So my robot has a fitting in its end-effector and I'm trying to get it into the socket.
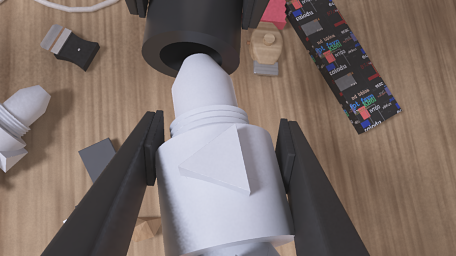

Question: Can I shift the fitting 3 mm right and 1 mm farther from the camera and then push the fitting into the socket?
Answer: Not yet. That move goes the wrong way. Swing the fitting's rear end 13 degrees left and 9 degrees farther from the camera, pivoting on its tip. Move the fitting 3 mm left and 1 mm farther from the camera. Then guide it straight in.
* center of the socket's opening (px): (191, 59)
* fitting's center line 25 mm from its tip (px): (208, 120)
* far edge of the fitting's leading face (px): (197, 71)
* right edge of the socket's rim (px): (222, 62)
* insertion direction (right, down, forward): [0.05, -0.95, 0.31]
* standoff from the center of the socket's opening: 2 mm
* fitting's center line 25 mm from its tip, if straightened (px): (192, 124)
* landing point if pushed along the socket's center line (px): (198, 59)
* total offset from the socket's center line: 3 mm
